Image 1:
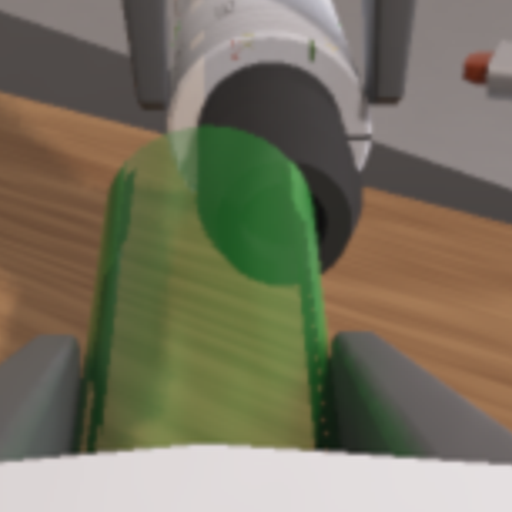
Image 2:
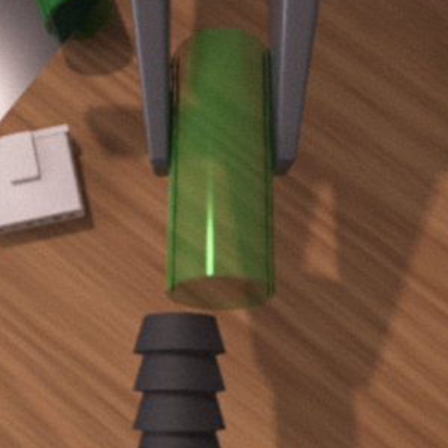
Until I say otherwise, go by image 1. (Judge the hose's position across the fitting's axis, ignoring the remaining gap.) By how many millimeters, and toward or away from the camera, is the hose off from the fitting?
3 mm toward the camera.
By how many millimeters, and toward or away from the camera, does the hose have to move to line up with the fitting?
3 mm away from the camera.
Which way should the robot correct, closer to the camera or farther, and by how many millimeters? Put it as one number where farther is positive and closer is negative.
+3 mm
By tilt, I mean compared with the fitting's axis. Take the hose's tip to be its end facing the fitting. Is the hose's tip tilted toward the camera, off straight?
Yes.
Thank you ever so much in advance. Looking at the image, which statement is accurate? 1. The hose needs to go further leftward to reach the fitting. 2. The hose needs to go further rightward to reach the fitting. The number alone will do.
2
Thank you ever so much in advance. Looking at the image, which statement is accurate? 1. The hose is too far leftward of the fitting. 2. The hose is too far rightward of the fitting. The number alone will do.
1
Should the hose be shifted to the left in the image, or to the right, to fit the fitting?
It should be shifted to the right.
